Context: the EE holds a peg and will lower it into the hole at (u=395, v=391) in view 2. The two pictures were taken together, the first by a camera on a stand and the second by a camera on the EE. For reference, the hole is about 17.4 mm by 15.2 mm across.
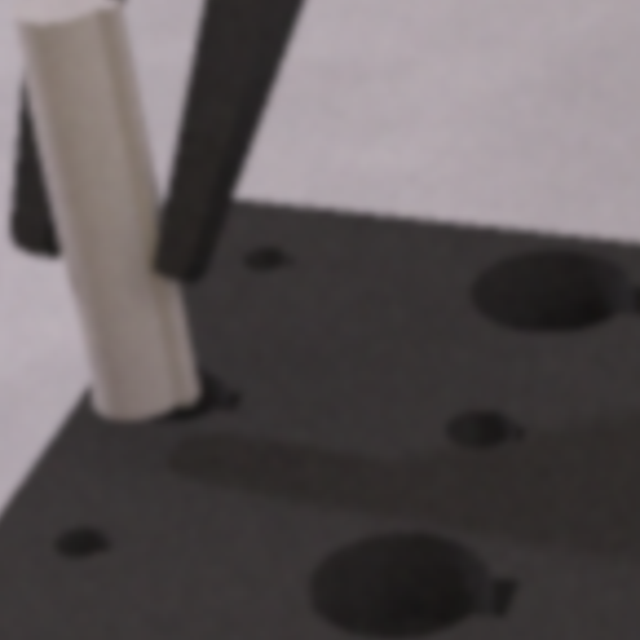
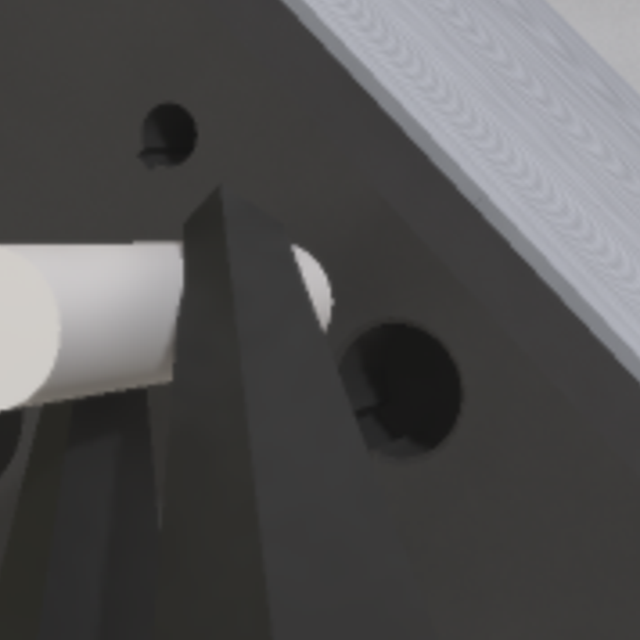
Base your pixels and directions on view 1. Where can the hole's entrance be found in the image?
[178, 392]

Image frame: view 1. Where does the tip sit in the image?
[139, 396]

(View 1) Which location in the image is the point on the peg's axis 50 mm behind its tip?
[76, 91]

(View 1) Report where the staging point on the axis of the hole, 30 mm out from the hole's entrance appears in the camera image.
[159, 221]

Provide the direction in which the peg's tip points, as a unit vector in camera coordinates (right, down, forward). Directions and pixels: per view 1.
[0.11, 0.86, 0.51]

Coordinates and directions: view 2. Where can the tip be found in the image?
[274, 302]

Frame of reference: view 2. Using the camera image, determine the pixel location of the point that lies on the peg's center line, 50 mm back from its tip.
[65, 321]

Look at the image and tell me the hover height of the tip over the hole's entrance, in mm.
8.7 mm

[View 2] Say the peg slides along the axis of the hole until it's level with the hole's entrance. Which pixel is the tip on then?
[308, 296]

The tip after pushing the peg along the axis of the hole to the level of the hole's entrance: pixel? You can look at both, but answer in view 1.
[145, 445]

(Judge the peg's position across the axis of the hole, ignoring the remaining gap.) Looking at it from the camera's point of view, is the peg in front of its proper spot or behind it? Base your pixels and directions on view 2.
behind

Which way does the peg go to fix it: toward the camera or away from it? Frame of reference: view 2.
Toward the camera, 7.6 mm.

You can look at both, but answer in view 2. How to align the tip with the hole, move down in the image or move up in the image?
Down

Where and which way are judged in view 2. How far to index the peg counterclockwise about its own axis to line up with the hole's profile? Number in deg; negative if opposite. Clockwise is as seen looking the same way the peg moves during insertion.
2

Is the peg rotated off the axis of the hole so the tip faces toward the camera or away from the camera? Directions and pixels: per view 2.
Away

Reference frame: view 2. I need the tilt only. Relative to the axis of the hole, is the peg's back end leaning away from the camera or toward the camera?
Toward

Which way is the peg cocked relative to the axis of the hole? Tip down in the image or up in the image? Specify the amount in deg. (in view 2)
Down, 1 degree

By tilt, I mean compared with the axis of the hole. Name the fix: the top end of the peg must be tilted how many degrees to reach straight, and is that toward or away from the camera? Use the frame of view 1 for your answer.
3 degrees toward the camera

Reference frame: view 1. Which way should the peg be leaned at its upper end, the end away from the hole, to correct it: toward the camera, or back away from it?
Toward the camera
